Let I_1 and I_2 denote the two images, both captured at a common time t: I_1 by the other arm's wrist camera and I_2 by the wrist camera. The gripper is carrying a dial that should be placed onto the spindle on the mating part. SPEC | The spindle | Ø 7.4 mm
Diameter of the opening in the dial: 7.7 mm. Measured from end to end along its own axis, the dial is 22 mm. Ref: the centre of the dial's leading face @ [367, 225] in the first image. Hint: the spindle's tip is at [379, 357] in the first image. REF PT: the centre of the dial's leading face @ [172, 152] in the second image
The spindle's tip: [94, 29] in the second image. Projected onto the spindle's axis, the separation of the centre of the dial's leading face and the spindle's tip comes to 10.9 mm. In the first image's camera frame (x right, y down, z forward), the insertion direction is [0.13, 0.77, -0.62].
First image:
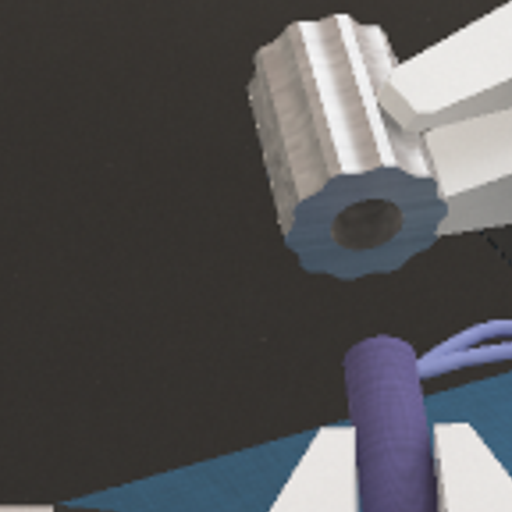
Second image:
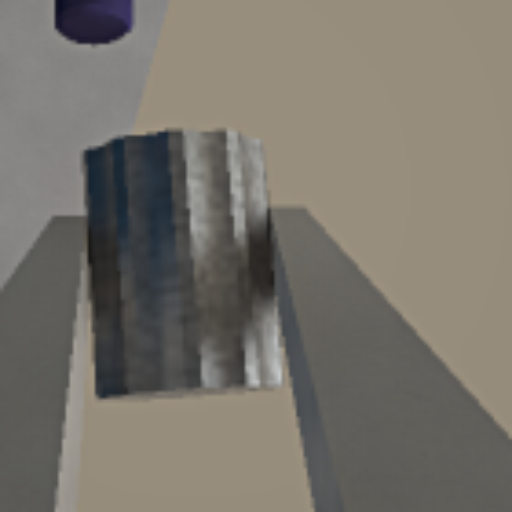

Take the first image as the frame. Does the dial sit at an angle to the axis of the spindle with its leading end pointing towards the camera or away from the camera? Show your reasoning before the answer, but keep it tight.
Leading end at [367, 225]
20 mm back along its center line: [327, 92]
If it were straight, that would be at [348, 106]
The difference has a component of 18.5 px towards the camera
At about 7.35 px/mm, that's 18.5 / 7.35 = 2.5 mm
Its rear end leans asin(2.5 / 20) = 7° that way, so its leading end points away from the camera
Final answer: Away
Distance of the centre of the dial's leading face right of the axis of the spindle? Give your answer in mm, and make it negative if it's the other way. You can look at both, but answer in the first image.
0.9
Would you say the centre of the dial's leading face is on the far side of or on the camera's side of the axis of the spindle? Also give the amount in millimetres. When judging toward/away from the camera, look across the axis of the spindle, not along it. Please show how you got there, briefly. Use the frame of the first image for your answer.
The first image: leading end at [367, 225], spindle at [379, 357]
The second image: leading end at [172, 152], spindle at [94, 29]
Let g be the gap along the axis, d the offset away from the first image's camera, and s the offset to the right in the first image
s ≈ 0.9 mm
In the first image it looks 13.7 mm out along the axis: 0.75 g - 0.66 d = 13.7
In the second image it looks 7.1 mm across the axis (right is positive): -0.8 d + 0.6 s = 7.1
Solving: g = 11.1 mm, d = -8.2 mm
Final answer: Camera's side, 8.2 mm
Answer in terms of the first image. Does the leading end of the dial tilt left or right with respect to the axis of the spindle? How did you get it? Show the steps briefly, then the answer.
Leading end at [367, 225]
20 mm back along its center line: [327, 92]
If it were straight, that would be at [348, 106]
The difference has a component of 18.6 px left
At about 8.86 px/mm, that's 18.6 / 8.86 = 2.1 mm
Its rear end leans asin(2.1 / 20) = 6° that way, so its leading end points right
Final answer: Right
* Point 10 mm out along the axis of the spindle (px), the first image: [368, 288]
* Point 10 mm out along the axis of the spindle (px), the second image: [96, 126]
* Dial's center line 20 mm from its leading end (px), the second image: [188, 365]
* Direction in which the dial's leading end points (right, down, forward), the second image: [-0.07, -0.98, 0.20]
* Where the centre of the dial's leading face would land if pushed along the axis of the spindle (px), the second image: [167, 49]
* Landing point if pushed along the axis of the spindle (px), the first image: [379, 300]
